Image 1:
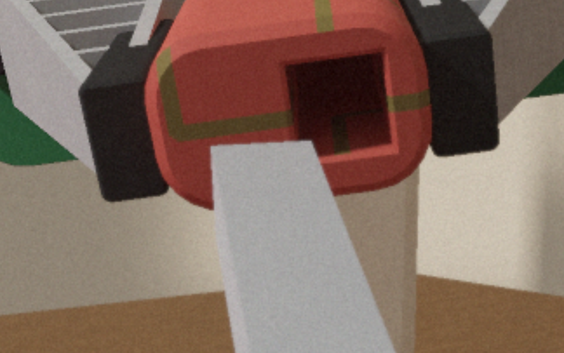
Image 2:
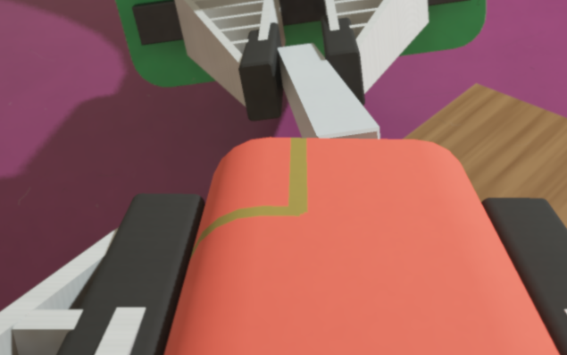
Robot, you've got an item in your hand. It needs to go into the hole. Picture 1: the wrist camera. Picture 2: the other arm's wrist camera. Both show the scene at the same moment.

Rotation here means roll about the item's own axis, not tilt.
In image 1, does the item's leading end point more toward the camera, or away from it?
Away
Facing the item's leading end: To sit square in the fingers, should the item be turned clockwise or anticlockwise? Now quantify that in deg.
2° anticlockwise
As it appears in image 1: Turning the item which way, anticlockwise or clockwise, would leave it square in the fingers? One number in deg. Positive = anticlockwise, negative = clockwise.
-2
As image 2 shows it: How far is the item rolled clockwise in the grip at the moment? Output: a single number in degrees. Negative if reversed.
2
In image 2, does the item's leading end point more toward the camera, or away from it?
Toward
